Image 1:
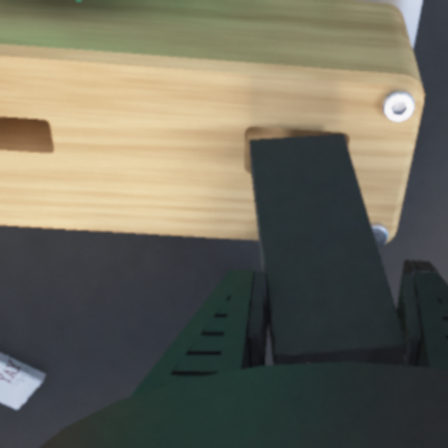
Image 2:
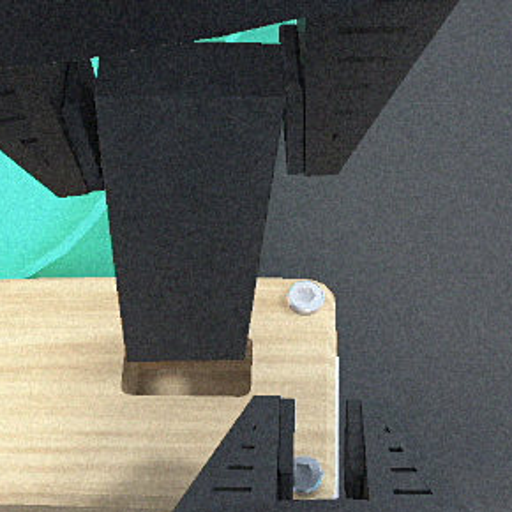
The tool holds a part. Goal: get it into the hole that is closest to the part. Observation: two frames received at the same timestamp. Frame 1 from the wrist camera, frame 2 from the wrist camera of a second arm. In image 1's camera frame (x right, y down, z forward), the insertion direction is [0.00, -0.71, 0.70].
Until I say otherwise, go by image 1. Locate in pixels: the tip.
[297, 155]
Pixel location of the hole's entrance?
[295, 153]
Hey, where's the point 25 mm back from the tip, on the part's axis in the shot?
[311, 227]
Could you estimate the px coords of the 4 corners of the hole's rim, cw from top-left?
[245, 125], [350, 132], [343, 180], [243, 173]
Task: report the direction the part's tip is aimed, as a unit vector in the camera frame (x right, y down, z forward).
[-0.11, -0.71, 0.70]
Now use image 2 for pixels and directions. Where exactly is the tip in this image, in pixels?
[185, 337]
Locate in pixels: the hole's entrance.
[187, 364]
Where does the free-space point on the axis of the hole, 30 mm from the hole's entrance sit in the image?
[165, 270]
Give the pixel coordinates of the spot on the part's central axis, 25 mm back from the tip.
[186, 254]
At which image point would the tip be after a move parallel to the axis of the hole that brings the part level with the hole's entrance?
[188, 351]
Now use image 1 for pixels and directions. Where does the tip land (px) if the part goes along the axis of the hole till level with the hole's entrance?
[297, 142]
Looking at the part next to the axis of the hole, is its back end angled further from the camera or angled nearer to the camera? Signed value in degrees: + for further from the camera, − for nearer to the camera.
0
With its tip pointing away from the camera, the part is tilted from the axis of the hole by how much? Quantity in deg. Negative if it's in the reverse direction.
0
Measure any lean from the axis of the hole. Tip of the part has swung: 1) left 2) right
1
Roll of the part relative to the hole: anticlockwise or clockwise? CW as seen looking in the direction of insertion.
Anticlockwise
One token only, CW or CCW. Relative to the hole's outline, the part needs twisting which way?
CW
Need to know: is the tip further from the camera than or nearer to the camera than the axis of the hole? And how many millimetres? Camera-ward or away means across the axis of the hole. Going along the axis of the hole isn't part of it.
3 mm nearer
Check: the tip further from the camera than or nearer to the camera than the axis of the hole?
Nearer
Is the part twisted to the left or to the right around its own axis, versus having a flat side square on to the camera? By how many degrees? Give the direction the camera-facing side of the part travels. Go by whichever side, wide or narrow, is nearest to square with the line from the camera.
10° right
